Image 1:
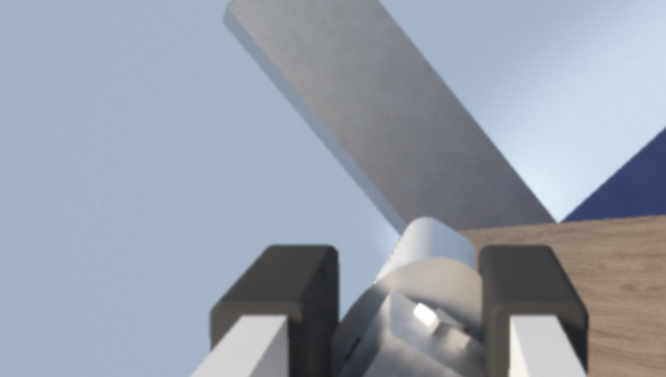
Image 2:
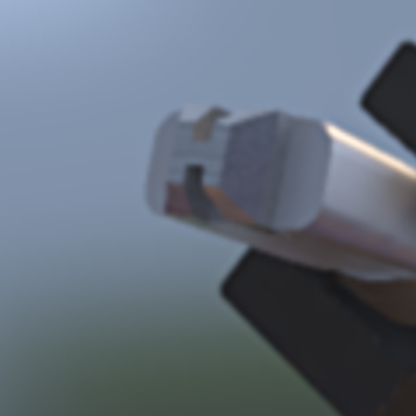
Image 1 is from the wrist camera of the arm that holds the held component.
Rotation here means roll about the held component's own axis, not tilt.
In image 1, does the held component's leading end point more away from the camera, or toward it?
Away
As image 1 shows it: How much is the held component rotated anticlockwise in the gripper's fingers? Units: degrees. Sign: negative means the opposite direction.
-32
